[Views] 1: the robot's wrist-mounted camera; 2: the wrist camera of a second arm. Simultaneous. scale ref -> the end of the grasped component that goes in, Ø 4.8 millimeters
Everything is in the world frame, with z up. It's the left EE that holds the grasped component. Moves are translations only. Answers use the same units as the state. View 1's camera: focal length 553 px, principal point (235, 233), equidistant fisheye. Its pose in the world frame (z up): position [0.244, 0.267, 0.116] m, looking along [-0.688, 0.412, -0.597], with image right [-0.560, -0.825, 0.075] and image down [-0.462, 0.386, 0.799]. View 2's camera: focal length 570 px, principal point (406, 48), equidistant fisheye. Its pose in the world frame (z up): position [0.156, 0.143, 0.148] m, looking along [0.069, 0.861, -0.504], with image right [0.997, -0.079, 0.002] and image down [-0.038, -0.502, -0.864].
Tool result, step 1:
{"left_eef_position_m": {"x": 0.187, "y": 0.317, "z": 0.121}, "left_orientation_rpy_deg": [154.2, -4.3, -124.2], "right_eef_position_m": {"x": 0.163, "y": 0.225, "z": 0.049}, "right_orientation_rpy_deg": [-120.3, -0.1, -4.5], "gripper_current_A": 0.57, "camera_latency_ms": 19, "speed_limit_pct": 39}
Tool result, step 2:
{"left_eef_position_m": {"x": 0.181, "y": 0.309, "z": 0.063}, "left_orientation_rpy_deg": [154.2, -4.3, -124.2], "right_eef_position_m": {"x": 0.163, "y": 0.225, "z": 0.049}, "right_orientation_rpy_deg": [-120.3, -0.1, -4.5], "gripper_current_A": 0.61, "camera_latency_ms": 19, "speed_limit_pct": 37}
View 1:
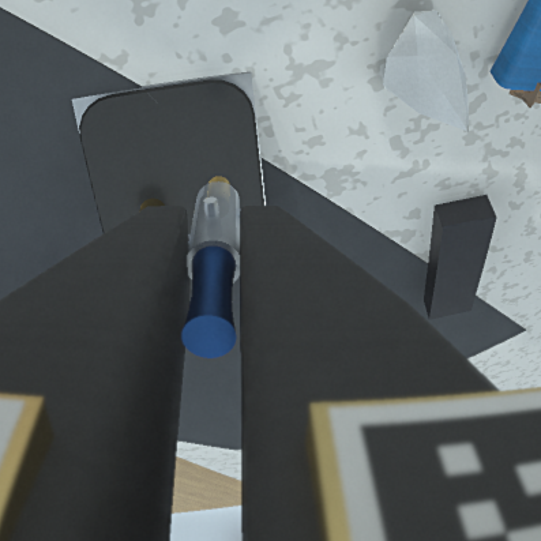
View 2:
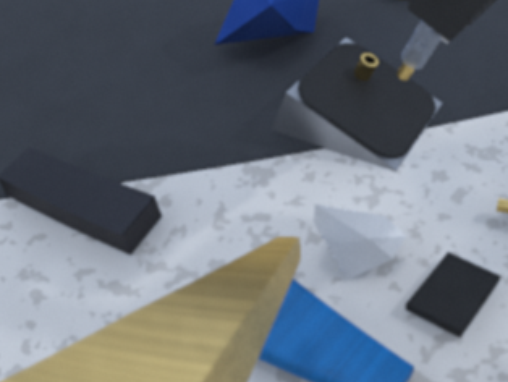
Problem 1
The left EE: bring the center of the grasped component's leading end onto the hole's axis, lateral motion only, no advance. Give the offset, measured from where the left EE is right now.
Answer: {"x": -0.004, "y": 0.026, "z": 0.007}

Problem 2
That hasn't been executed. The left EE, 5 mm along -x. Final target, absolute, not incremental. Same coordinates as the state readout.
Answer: {"x": 0.176, "y": 0.309, "z": 0.063}
